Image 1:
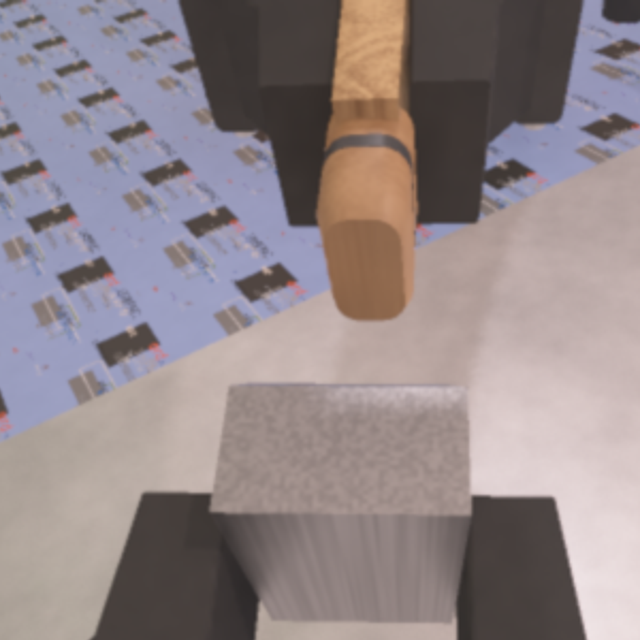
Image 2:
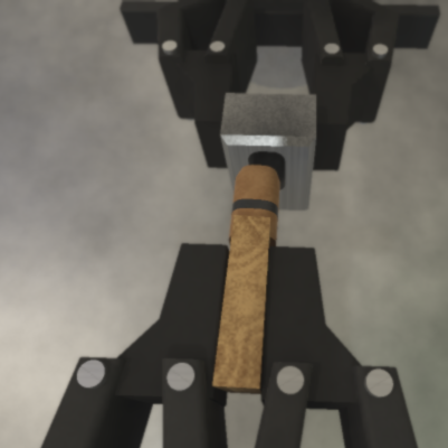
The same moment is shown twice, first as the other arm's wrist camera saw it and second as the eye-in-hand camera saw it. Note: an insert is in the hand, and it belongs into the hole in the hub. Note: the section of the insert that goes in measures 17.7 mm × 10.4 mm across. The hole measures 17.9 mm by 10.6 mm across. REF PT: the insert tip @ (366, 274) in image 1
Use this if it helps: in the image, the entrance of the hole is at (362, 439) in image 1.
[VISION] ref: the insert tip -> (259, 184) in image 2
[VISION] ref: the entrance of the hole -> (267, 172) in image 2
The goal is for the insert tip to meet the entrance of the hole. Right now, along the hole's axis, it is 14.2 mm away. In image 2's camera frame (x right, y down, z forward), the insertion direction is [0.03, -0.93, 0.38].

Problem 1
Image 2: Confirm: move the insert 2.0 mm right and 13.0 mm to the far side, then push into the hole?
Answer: Not yet. Swing the insert's tail end 2° to the near side, pivoting on its leading end. Roll it 3° counterclockwise, as seen from its tail end. Then make that move, and push it straight in.
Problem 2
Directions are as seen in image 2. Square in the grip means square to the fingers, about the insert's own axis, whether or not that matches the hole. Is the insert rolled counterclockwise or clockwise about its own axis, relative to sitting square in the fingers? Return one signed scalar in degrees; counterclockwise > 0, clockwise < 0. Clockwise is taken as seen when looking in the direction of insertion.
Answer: -1
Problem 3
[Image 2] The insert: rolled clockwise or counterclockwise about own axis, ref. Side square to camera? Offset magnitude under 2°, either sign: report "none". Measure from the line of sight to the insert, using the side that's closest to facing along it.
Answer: Counterclockwise
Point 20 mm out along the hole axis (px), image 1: (368, 316)
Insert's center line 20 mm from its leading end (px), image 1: (375, 164)
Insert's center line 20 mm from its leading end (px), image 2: (252, 257)
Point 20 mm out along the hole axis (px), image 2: (263, 231)
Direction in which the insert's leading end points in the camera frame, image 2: [0.05, -0.94, 0.34]
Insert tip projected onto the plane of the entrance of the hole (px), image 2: (262, 140)
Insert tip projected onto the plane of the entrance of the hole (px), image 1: (361, 371)
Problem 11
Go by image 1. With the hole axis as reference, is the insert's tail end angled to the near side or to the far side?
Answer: Far side
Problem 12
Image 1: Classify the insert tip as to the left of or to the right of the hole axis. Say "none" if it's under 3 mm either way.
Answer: none
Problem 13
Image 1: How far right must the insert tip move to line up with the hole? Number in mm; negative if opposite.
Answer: 0.5
